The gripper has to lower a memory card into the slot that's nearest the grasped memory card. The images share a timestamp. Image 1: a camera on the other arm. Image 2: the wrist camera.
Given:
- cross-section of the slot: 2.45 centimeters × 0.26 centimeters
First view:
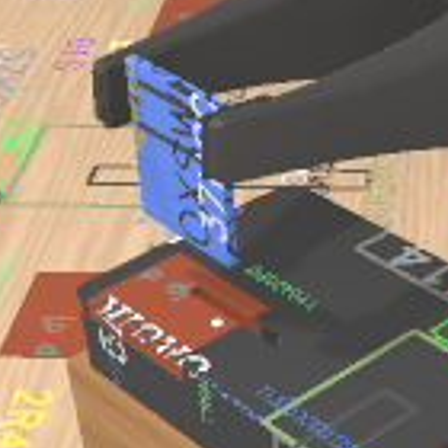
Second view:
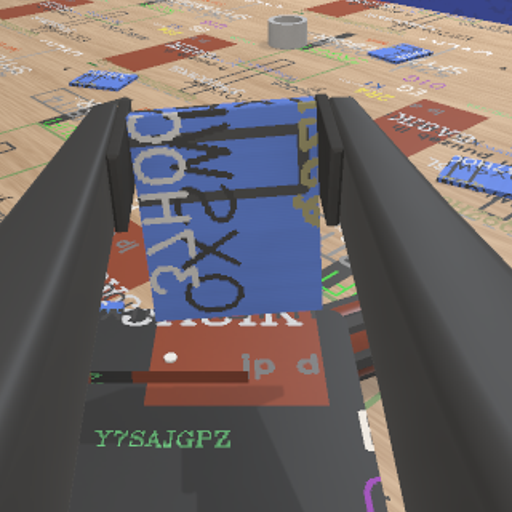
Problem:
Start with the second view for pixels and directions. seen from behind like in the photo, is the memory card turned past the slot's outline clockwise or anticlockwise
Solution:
anticlockwise
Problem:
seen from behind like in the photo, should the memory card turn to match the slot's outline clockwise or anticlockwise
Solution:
clockwise
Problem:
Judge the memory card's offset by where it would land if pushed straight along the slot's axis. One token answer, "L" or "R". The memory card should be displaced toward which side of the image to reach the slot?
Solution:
L
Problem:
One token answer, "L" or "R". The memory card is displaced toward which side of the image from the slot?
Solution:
R
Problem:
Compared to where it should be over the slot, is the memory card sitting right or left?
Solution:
right
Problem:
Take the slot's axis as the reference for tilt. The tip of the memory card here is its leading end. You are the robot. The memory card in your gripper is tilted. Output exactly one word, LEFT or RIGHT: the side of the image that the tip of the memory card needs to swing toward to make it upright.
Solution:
LEFT
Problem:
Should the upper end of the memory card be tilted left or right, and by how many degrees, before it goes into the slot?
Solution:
Right, 3 degrees
